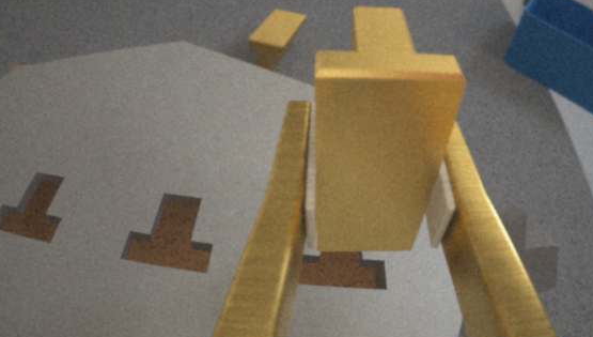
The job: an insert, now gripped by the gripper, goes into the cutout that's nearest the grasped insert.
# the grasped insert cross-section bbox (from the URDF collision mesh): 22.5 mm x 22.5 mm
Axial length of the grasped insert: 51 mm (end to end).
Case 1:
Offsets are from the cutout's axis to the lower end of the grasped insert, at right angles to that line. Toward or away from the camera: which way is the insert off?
Toward the camera
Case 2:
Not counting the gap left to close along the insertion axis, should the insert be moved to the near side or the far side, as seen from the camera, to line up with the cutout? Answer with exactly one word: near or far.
far
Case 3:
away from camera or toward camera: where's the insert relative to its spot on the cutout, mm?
toward camera, 1.1 mm
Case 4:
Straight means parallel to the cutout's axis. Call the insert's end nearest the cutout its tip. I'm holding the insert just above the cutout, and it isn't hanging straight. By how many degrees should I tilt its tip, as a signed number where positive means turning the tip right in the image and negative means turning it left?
-7°
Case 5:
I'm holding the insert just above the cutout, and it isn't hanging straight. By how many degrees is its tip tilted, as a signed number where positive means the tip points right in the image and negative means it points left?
7°
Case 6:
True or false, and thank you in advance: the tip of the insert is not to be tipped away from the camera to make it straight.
True
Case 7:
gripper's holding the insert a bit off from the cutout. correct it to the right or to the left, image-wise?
to the left
